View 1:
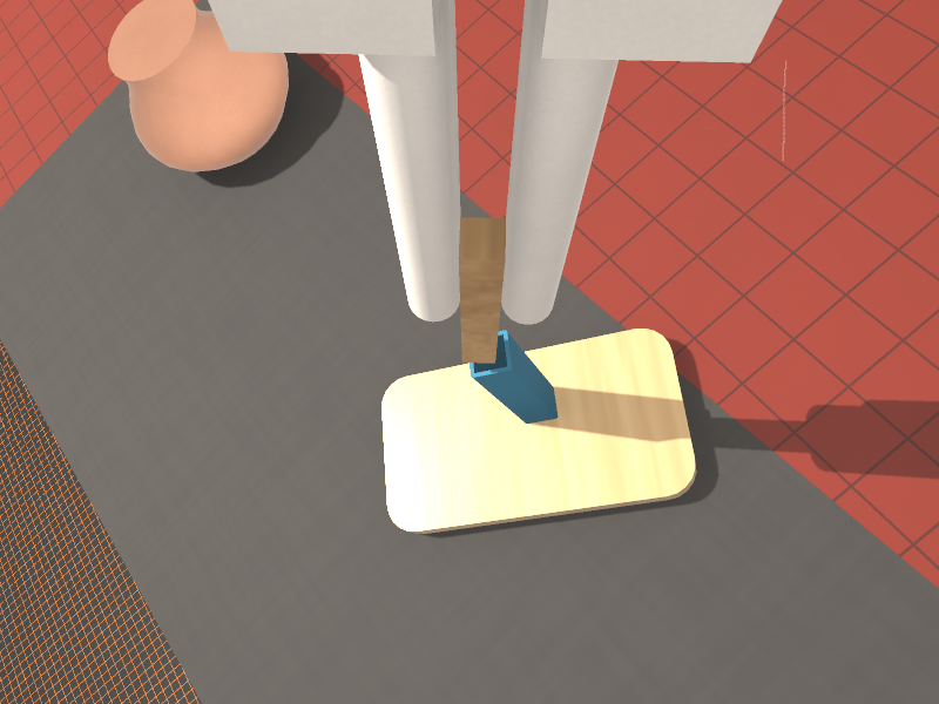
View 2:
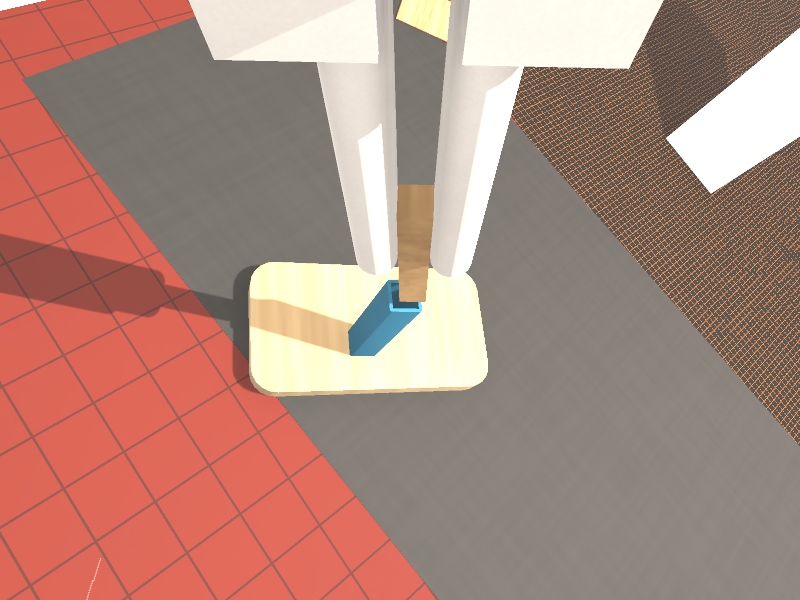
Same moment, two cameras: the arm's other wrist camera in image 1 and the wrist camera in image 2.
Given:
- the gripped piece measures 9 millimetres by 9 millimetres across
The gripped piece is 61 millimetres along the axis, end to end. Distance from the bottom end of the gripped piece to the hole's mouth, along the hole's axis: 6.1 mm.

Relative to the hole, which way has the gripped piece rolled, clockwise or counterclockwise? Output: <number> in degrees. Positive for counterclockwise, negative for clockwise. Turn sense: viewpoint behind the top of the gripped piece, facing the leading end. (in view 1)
-8

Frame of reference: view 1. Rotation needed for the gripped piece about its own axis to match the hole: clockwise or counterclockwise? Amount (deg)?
8 deg counterclockwise

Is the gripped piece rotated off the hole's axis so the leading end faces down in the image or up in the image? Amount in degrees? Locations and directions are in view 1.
1 deg down

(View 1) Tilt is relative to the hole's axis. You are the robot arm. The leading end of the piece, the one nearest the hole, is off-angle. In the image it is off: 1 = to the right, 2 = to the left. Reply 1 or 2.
2

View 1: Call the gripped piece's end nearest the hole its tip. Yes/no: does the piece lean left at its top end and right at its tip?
no
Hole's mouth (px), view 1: (488, 353)
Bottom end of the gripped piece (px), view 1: (479, 347)
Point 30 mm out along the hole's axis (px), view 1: (452, 316)
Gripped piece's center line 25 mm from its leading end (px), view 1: (480, 311)
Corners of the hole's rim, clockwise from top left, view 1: (471, 341), (503, 334), (507, 366), (474, 373)
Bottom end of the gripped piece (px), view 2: (412, 289)
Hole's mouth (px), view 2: (404, 295)
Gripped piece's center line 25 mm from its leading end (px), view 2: (413, 260)
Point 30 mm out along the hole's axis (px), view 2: (435, 261)
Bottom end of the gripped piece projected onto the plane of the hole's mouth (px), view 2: (407, 295)
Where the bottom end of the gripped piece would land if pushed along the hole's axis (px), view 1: (486, 354)
